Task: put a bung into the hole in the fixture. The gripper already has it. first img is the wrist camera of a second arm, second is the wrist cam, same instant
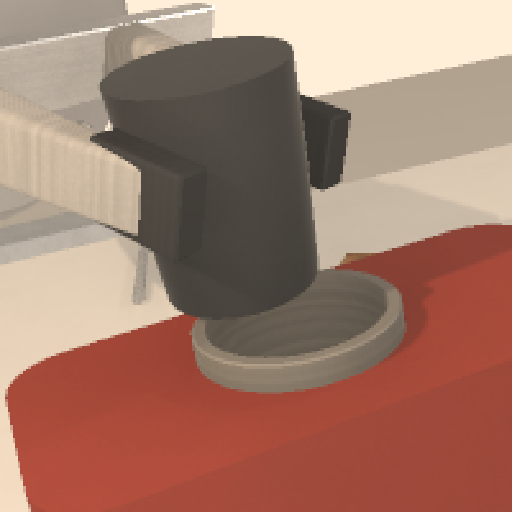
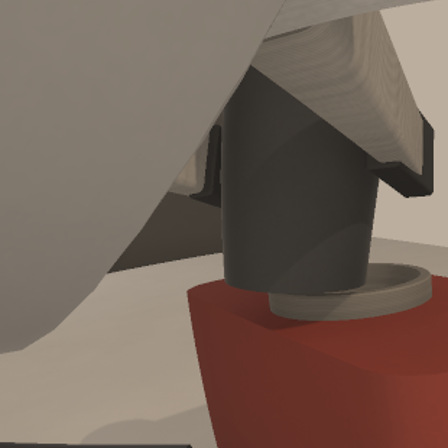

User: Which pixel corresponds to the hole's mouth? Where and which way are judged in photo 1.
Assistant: [296, 311]
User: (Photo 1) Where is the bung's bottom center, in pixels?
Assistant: [243, 276]
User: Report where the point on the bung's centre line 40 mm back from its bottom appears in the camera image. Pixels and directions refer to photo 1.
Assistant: [198, 73]
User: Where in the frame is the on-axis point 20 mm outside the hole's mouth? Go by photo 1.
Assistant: [276, 204]
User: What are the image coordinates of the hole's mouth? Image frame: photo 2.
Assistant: [349, 277]
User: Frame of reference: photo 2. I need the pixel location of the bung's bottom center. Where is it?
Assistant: [295, 279]
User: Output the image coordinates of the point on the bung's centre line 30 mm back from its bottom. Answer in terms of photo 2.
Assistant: [304, 128]
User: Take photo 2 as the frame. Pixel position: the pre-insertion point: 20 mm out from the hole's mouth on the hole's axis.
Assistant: [343, 187]
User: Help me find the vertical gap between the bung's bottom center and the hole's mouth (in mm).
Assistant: 2.7 mm
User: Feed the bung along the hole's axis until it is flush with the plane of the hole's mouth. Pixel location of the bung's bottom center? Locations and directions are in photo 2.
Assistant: [296, 292]
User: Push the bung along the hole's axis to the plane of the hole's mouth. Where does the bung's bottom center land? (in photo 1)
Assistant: [245, 289]
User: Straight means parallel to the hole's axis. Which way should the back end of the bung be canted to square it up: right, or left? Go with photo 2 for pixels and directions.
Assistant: It should be canted left.
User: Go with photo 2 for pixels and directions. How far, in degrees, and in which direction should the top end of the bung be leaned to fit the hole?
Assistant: 7° to the left
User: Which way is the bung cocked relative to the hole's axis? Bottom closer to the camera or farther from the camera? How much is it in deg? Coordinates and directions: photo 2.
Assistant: Closer, 1 degree
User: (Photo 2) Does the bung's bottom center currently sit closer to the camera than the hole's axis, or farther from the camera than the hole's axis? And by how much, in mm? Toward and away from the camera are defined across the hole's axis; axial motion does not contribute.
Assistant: Closer, 11.5 mm
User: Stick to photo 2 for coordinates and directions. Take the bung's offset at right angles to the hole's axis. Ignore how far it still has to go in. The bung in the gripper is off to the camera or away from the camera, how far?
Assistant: To the camera, 11.5 mm.
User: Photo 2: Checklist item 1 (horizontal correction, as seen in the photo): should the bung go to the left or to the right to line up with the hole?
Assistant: Right
